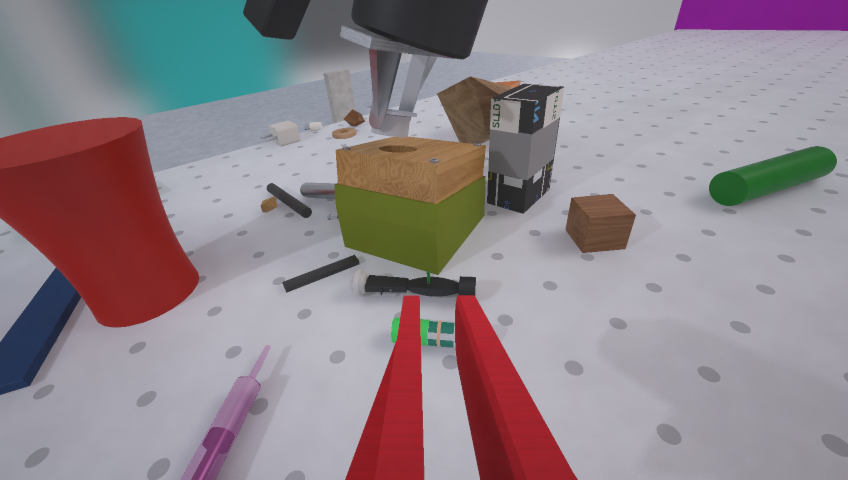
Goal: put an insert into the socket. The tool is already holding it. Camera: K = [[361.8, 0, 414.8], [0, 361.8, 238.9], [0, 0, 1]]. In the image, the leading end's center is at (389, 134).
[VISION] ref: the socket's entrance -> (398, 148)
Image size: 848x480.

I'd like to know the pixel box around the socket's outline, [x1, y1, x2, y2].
[379, 145, 417, 152]

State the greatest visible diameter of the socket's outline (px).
38 px

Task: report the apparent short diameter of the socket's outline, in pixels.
7 px

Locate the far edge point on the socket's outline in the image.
(397, 145)

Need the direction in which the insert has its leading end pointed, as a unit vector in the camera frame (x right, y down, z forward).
[-0.13, 0.92, 0.36]

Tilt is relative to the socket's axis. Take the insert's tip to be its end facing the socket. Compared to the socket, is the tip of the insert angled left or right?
Left.

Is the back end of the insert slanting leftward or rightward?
It slants rightward.

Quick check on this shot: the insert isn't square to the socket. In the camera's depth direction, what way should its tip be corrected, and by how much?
Away from the camera, 3°

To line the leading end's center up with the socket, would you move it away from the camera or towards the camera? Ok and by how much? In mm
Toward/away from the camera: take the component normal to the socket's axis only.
Hard to tell from this view: probably between 11.0 mm towards and 5.0 mm away. I'd look again from closer, or from another side.
